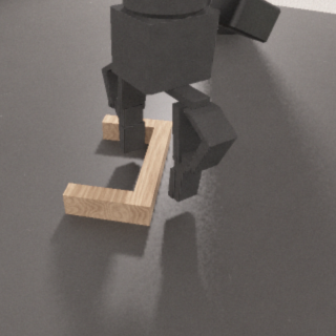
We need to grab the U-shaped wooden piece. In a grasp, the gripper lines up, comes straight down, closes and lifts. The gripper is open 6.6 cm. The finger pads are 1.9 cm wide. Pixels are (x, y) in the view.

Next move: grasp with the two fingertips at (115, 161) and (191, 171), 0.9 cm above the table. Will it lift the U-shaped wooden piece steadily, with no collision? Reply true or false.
true
